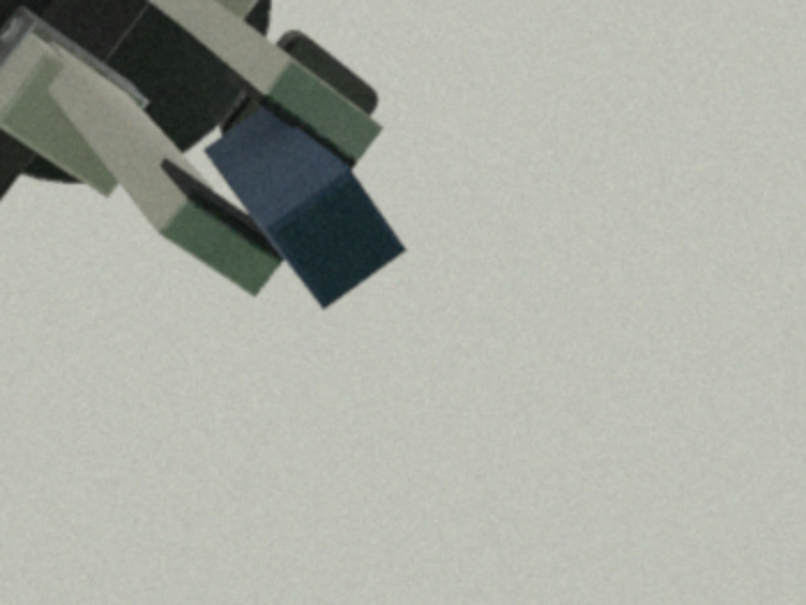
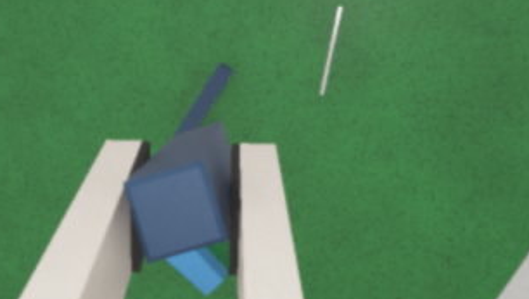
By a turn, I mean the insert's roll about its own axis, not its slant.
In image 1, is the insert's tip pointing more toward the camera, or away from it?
toward

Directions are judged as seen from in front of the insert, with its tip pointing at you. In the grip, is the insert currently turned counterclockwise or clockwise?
clockwise

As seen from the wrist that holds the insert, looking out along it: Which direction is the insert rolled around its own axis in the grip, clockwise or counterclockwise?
counterclockwise

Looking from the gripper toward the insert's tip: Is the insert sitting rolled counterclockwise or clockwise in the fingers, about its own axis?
counterclockwise

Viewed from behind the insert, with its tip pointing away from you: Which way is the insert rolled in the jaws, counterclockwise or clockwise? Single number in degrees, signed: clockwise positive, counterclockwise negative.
-18
